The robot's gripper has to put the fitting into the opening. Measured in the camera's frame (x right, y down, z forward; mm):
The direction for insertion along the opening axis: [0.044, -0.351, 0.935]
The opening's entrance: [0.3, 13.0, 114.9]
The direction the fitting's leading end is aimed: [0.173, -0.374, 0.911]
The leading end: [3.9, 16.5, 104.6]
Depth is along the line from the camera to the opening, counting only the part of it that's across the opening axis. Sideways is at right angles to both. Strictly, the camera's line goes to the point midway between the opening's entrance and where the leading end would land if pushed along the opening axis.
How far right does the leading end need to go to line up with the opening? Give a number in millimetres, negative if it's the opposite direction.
-4.1

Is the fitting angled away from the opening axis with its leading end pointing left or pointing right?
Right

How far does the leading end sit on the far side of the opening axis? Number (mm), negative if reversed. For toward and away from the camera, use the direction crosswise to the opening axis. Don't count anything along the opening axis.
-0.5

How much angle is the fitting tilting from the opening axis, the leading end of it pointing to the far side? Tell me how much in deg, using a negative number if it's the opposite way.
-2.1
